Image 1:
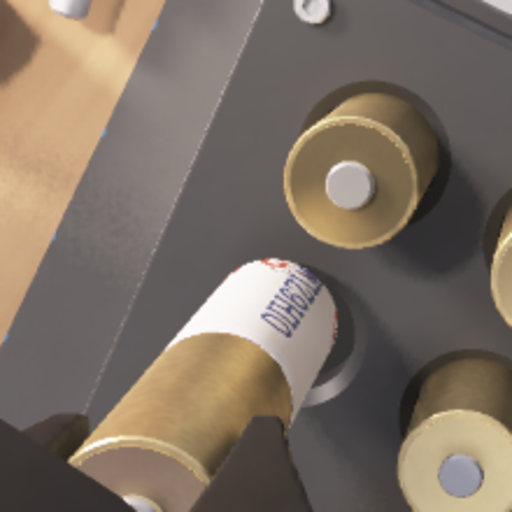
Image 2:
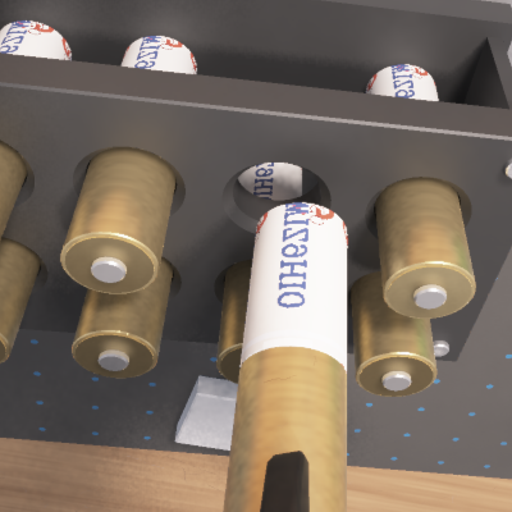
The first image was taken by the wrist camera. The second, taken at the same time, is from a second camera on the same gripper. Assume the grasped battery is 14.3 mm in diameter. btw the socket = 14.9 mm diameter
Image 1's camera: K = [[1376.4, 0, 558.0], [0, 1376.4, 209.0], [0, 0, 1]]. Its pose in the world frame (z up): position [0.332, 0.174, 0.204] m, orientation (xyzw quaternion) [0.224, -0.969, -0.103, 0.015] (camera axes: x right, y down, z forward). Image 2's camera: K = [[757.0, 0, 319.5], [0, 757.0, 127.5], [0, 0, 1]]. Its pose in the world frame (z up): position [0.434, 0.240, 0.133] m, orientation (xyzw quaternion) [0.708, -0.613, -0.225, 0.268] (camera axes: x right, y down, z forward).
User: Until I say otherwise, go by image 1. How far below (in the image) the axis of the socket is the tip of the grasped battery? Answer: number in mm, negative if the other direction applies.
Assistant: -4

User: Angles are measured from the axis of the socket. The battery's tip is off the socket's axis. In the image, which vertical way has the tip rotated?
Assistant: Up

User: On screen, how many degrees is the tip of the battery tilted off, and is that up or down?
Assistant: 2°, up
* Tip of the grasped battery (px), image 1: [275, 319]
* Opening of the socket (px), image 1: [291, 336]
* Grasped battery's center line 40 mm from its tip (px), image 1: [173, 468]
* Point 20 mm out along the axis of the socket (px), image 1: [252, 391]
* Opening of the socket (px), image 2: [276, 201]
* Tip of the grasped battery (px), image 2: [301, 232]
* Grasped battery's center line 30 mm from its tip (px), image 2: [291, 411]
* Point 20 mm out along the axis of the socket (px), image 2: [272, 300]
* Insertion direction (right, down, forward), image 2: [-0.01, -0.66, 0.76]
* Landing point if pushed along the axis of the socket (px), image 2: [302, 195]
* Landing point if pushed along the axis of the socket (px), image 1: [290, 300]

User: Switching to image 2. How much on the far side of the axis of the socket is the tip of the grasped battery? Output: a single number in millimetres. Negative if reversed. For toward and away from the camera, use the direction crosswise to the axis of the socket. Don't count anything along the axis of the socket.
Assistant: -1

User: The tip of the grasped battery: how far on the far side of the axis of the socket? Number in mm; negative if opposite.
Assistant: -1

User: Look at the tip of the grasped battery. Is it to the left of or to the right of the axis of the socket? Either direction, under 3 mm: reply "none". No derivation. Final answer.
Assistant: Right

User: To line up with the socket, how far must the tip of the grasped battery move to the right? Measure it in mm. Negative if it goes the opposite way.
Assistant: -4
